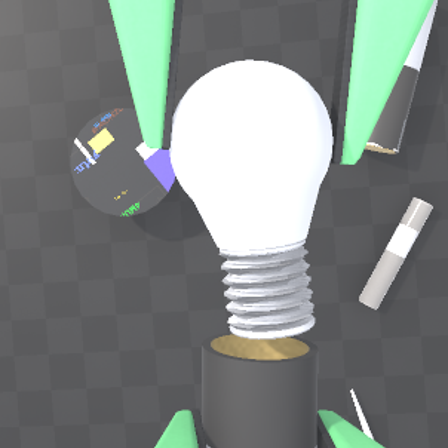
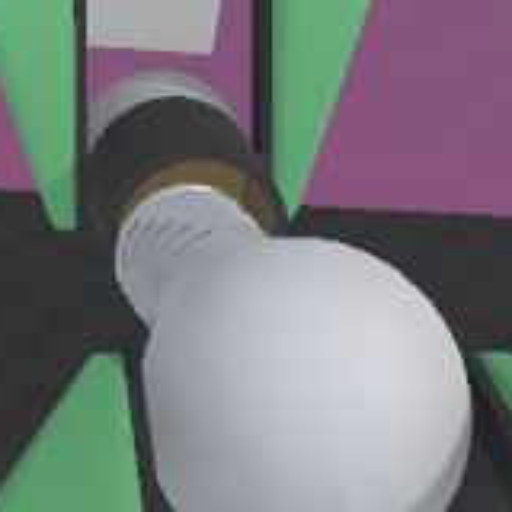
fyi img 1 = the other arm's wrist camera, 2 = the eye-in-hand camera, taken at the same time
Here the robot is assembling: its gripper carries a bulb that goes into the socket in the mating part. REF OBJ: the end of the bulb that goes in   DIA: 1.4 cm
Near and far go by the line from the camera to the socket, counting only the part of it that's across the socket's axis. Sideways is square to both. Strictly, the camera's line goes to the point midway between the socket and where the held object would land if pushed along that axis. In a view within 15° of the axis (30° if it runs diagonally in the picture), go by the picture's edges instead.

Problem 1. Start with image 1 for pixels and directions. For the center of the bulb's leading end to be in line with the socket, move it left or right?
Left
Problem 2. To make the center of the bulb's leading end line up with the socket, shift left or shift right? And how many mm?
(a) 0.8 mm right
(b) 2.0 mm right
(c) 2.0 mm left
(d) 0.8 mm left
c
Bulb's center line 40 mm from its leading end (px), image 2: (357, 476)
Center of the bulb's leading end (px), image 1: (272, 327)
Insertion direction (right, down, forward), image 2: [-0.08, -0.23, 0.97]
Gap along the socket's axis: 3.0 mm
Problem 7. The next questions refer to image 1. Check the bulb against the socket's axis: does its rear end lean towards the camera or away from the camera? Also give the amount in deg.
Towards, 2°
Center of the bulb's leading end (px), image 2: (182, 248)
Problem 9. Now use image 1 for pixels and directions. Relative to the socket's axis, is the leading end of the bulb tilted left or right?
Right
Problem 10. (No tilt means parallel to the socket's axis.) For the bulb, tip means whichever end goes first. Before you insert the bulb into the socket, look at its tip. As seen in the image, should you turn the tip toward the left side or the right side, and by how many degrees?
The left side, 8 degrees
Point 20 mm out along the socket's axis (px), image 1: (260, 221)
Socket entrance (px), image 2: (196, 235)
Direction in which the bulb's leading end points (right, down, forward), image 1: [0.13, 0.99, 0.08]
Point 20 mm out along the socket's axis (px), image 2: (241, 333)
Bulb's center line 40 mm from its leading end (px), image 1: (241, 76)
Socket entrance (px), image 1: (259, 345)
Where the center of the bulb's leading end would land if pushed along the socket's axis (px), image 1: (271, 345)
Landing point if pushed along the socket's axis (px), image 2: (176, 235)
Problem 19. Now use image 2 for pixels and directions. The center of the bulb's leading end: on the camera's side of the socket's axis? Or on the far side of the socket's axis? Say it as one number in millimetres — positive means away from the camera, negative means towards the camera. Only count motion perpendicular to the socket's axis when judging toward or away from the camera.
-0.9
